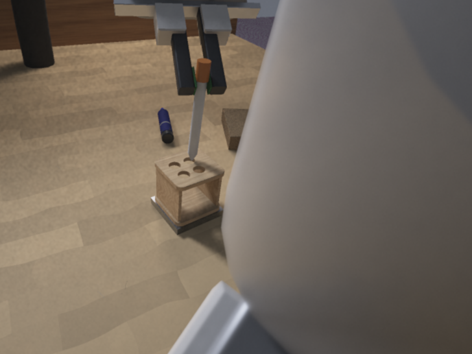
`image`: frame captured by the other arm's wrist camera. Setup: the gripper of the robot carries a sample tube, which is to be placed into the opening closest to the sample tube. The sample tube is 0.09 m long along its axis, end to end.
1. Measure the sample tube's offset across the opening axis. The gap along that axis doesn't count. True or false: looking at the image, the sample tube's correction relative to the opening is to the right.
False

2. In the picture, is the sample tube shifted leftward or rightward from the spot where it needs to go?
It's shifted rightward.

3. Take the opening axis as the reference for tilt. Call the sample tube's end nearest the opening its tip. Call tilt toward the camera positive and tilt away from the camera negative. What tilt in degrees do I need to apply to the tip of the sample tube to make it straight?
+2°

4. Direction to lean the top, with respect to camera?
Away from the camera.

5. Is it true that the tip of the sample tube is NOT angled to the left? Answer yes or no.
no
